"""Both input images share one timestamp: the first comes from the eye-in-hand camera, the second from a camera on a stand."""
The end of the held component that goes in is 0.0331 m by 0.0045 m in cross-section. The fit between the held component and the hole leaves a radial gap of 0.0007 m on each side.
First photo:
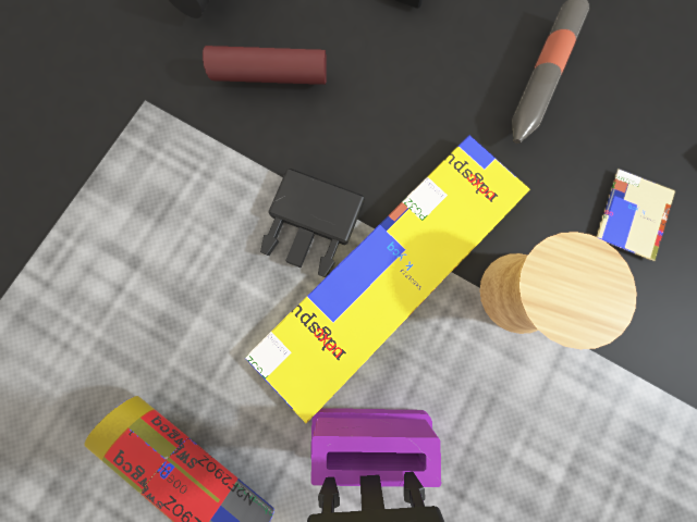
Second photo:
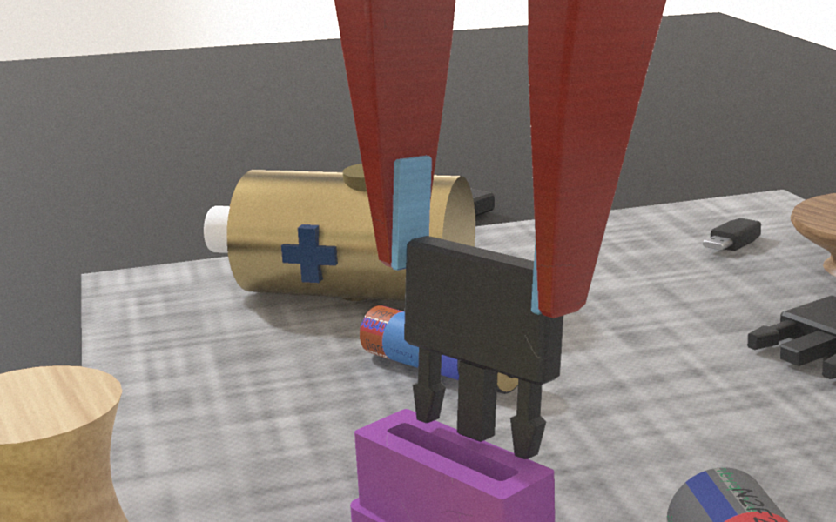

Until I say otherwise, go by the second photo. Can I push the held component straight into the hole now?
Not yet. Swing the held component's back end 4 degrees to the left and 4 degrees toward the viewer, pivoting on its leading end. Turn it 5 degrees clockwise, as seen from its back end. Shift the held component 5.3 mm to the left and 1.9 mm toward the viewer. Then guide it straight in.
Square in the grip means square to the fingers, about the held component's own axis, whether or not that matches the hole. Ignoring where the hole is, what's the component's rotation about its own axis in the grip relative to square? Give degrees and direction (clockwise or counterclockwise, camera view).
5° counterclockwise
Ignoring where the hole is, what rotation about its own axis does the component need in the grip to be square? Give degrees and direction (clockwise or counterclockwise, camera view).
5° clockwise
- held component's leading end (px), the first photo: (369, 481)
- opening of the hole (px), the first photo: (376, 461)
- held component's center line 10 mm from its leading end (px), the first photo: (372, 503)
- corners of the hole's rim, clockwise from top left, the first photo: (326, 451), (426, 453), (426, 471), (325, 469)
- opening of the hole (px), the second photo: (450, 450)
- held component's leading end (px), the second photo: (475, 436)
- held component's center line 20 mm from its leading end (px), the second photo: (479, 344)
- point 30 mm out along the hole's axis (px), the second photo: (444, 315)
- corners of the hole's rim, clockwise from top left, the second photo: (384, 430), (404, 421), (521, 471), (501, 482)
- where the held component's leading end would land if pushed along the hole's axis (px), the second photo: (475, 445)
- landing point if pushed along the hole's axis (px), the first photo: (369, 477)
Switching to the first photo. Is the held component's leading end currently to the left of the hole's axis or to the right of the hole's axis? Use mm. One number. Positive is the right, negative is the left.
-3.2
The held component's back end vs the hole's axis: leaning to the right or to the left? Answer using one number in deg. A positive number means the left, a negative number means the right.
1
